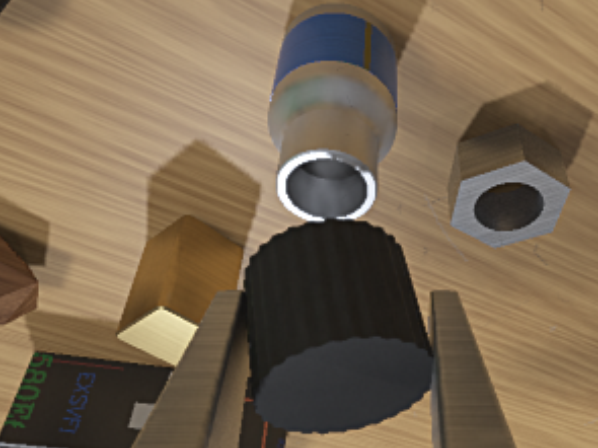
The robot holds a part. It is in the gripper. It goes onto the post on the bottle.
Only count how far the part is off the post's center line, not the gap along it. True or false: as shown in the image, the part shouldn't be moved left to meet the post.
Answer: False
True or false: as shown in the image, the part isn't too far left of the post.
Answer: True
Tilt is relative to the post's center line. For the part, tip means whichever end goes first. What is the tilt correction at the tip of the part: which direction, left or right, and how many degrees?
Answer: Right, 12°
